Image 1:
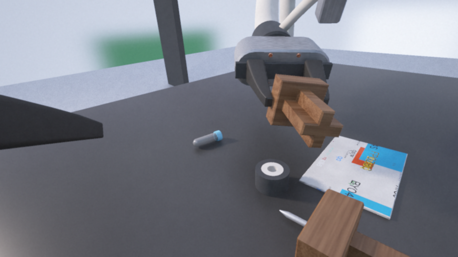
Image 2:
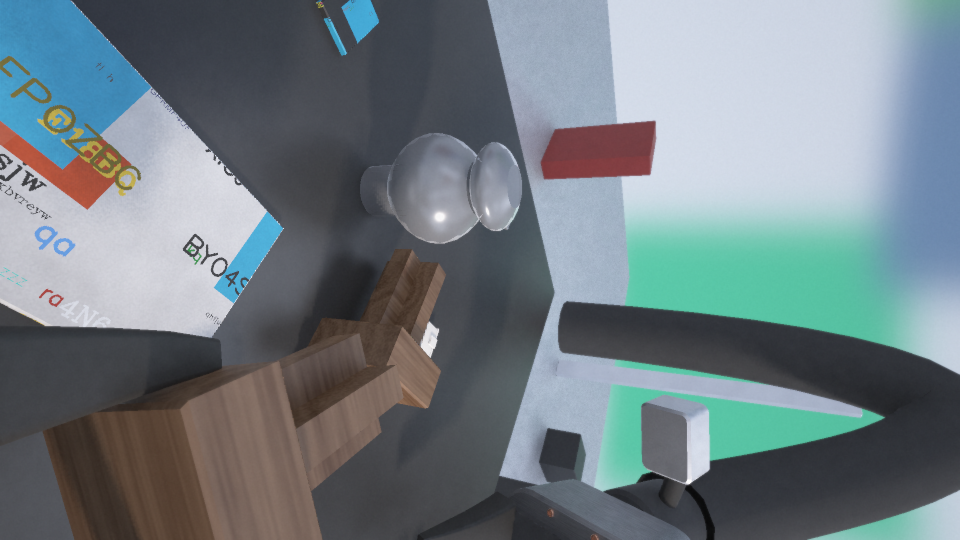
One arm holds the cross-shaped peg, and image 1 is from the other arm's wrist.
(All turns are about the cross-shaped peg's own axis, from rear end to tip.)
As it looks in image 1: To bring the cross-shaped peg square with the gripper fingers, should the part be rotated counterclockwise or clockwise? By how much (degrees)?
counterclockwise, 7°

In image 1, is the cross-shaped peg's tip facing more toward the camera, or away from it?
toward

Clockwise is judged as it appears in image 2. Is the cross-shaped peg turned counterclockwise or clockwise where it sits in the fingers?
counterclockwise

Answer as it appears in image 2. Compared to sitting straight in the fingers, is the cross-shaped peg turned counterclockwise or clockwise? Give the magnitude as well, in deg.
counterclockwise, 7°

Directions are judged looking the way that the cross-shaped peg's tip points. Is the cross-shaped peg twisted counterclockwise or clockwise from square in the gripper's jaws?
counterclockwise
